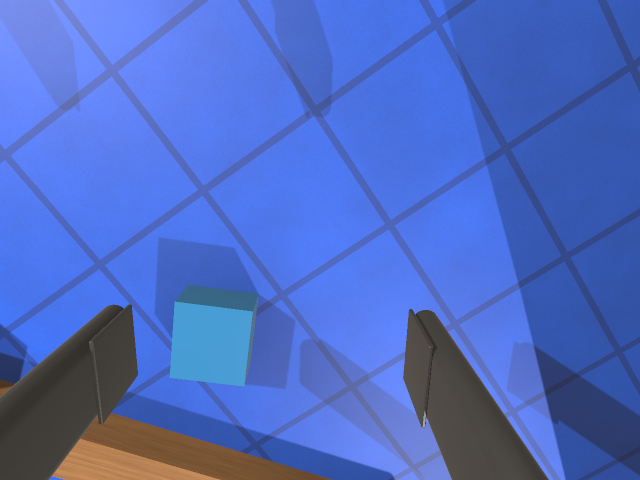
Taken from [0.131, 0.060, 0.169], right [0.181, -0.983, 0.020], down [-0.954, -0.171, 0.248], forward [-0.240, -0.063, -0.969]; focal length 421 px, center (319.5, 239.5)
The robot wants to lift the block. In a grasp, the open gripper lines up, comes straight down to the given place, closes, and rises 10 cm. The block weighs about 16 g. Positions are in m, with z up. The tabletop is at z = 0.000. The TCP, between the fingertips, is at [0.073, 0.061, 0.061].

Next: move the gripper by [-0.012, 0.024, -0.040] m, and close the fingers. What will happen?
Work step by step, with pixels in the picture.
Open fingertips: [111, 307] and [315, 311]
Their height above the table: 0.021 m
Way in: clear.
Between the pads: nothing. They close 0.003 m short of it.
Answer: The fingers miss it, and close on air.
